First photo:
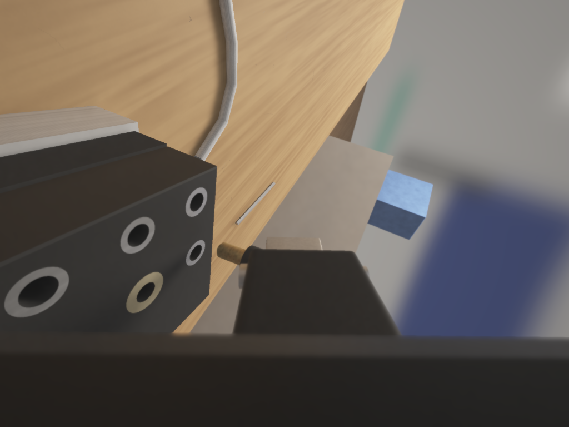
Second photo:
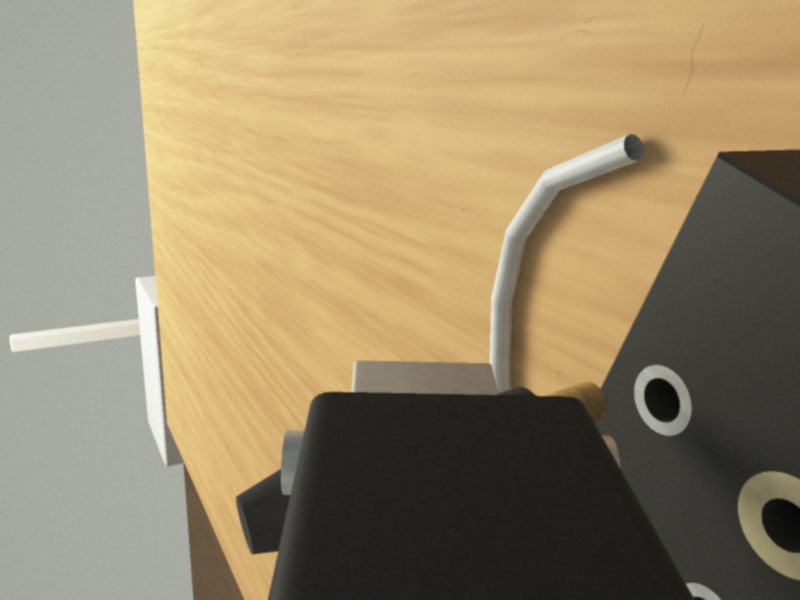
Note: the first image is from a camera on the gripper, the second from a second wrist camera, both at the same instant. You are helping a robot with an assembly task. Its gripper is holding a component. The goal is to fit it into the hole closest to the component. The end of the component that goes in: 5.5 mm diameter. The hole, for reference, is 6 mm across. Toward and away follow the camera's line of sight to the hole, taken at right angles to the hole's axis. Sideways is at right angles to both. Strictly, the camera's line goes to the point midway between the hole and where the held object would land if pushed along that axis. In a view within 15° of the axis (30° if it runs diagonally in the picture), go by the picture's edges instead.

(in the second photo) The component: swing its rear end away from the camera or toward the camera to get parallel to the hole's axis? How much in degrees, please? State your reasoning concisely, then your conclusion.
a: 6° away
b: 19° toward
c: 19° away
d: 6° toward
Tip at [597, 399]
30 mm back along its center line: [396, 470]
If it were straight, that would be at [400, 447]
The difference has a component of 11.2 px away from the camera
At about 3.63 px/mm, that's 11.2 / 3.63 = 3.1 mm
Its rear end leans asin(3.1 / 30) = 6° that way, so its tip points toward the camera
So: d

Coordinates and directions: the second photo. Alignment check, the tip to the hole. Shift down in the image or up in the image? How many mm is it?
down, 2.2 mm

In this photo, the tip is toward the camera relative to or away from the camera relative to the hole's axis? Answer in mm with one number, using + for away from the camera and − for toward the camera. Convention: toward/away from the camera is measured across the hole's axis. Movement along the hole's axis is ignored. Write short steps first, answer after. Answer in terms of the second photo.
The second photo: tip at [597, 399], hole at [661, 400]
The first photo: tip at [220, 248], hole at [195, 252]
Let g be the gap along the axis, d the offset away from the second photo's camera, and s the offset downward in the second photo
s ≈ -2.2 mm
In the second photo it looks 7.7 mm out along the axis: 0.69 g + 0.72 d + 0.01 s = 7.7
In the first photo it looks 6.3 mm out along the axis: 0.88 g - 0.12 d - 0.46 s = 6.3
Solving: g = 6.6 mm, d = 4.4 mm
So: 4.4
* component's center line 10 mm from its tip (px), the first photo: [245, 258]
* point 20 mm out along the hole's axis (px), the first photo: [245, 278]
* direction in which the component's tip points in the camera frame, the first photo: [-0.90, -0.27, 0.33]
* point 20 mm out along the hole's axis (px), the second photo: [543, 431]
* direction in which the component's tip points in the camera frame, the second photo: [0.90, -0.22, 0.38]
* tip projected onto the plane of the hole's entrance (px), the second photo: [633, 390]
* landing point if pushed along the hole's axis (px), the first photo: [204, 241]
